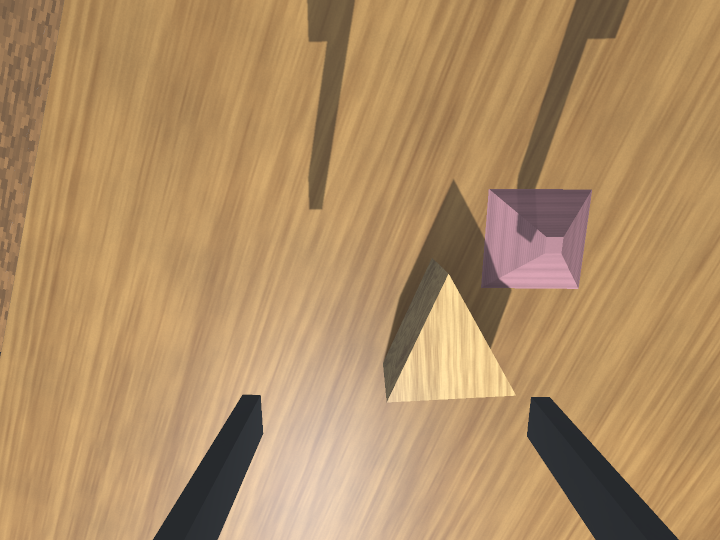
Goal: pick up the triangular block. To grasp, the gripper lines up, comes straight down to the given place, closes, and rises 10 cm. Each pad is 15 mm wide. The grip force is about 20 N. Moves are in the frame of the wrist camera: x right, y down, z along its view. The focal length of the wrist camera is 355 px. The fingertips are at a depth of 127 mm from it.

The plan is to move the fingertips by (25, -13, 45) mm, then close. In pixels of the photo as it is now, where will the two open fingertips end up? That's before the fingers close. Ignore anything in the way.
(340, 347) and (535, 348)

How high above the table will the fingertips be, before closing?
25 mm

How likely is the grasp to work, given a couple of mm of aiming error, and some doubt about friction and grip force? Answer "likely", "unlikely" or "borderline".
borderline
